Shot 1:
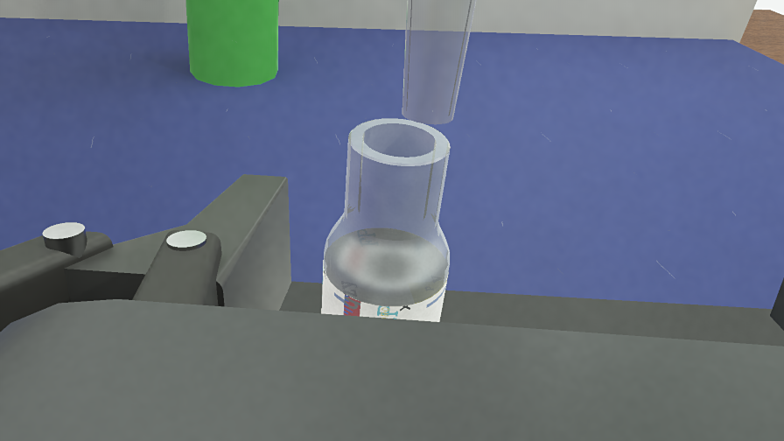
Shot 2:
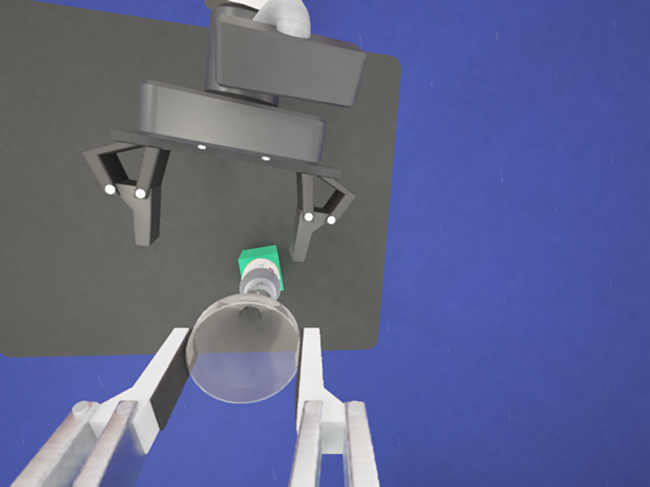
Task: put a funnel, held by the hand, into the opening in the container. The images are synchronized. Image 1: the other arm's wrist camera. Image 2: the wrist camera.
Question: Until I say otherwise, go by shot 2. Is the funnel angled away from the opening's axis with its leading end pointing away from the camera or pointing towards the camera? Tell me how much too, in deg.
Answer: 5° towards
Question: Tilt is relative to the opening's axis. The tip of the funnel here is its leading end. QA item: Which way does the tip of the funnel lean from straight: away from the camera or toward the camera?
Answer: The tip leans 5° toward the camera.
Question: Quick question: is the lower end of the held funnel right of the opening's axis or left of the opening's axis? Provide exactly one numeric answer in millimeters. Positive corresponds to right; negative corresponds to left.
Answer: -5.1
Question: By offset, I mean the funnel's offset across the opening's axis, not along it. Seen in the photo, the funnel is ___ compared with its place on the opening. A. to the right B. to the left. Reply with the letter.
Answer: B
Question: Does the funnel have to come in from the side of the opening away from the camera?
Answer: No
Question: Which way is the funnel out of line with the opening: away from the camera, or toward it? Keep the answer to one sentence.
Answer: It is out of line toward the camera.
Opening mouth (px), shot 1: x=399, y=139
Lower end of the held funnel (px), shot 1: x=427, y=115
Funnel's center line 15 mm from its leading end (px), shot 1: x=436, y=41
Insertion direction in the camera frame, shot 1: [-0.09, 0.82, 0.56]
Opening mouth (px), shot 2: x=259, y=300
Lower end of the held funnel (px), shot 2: x=252, y=297
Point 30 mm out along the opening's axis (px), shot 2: x=258, y=316
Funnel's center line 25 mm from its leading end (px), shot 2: x=250, y=314
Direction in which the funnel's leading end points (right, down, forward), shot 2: [-0.17, -0.22, 0.96]
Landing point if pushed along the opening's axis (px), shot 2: x=252, y=294
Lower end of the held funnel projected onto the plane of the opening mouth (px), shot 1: x=422, y=151
